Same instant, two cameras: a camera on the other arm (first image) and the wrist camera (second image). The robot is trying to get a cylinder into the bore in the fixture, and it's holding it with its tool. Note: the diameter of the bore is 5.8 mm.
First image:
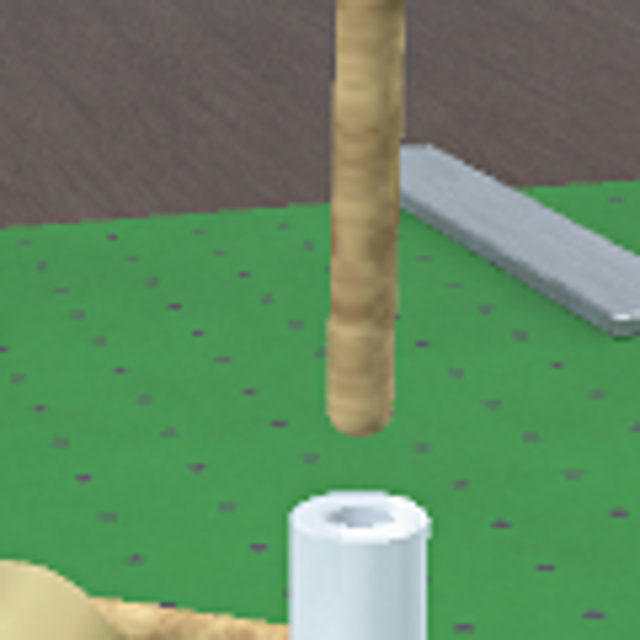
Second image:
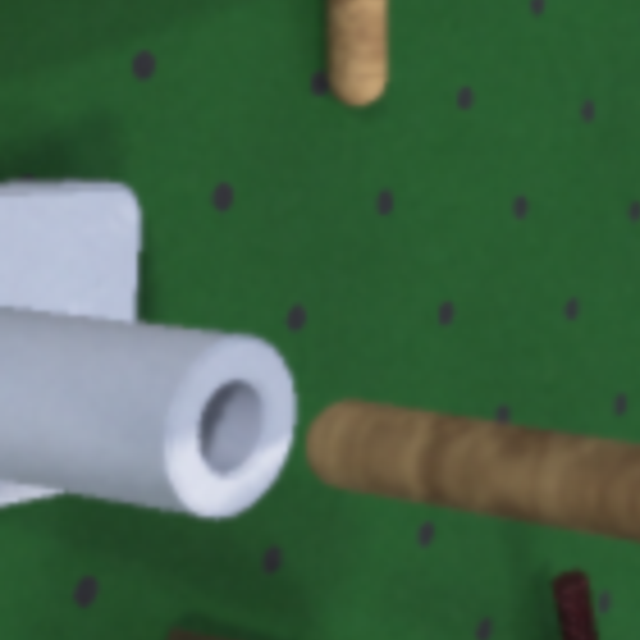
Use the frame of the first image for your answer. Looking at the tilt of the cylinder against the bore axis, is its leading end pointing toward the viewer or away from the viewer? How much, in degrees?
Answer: 0°
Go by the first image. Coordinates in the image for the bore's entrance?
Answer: (358, 513)
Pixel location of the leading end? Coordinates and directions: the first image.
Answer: (359, 435)
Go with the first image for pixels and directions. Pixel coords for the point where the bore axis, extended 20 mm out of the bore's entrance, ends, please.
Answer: (360, 279)
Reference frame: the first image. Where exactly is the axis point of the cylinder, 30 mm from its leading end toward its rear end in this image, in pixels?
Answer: (369, 72)
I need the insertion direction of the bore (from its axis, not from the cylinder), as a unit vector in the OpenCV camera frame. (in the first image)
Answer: [0.03, 0.95, 0.31]
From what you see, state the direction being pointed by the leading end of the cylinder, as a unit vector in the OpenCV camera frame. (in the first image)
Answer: [0.01, 0.95, 0.31]
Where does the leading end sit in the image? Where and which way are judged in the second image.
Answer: (317, 438)
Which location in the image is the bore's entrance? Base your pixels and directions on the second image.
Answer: (236, 426)
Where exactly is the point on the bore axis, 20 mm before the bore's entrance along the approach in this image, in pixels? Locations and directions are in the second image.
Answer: (487, 463)
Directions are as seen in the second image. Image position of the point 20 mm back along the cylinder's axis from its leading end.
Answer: (582, 483)
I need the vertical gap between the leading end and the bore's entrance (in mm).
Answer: 6.8 mm
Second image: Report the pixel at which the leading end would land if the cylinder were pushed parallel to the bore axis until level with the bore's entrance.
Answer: (236, 427)
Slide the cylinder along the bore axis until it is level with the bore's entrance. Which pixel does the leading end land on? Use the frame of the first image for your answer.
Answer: (358, 513)
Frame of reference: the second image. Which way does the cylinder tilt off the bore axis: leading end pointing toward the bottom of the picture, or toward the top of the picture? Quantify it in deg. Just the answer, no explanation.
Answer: Up, 1°
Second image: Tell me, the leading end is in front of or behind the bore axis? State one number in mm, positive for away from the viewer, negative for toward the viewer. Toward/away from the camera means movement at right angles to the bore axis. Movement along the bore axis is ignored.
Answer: 0.0
